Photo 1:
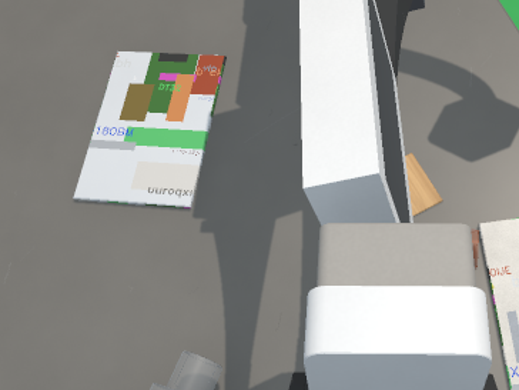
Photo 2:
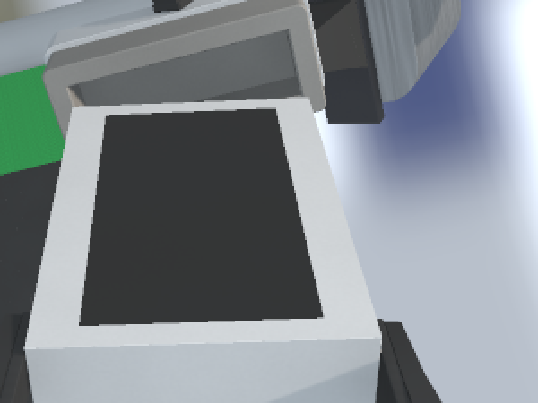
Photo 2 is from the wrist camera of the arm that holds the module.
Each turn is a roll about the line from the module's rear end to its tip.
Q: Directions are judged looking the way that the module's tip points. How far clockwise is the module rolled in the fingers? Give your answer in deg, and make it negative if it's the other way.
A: -3
